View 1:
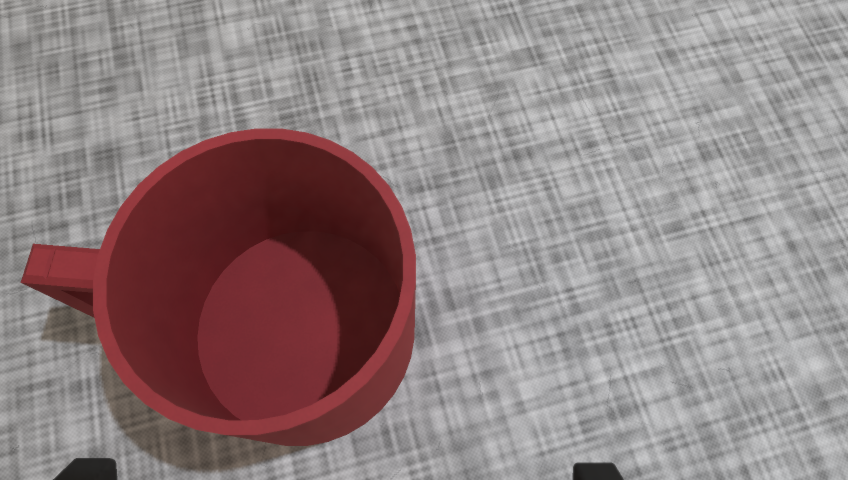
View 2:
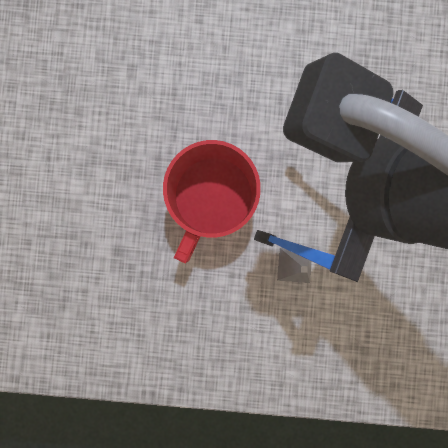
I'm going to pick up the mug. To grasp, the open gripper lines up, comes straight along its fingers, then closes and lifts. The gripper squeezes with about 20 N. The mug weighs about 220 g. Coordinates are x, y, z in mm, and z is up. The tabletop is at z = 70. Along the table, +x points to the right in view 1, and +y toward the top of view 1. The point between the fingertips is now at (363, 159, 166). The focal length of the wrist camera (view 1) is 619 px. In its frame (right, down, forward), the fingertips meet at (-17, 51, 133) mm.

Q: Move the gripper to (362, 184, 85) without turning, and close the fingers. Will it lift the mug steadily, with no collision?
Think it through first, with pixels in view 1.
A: Open fingertips: (230, 396) and (507, 399)
Their height above the table: 15 mm
Way in: a finger hits the mug at (204, 418).
Answer: No
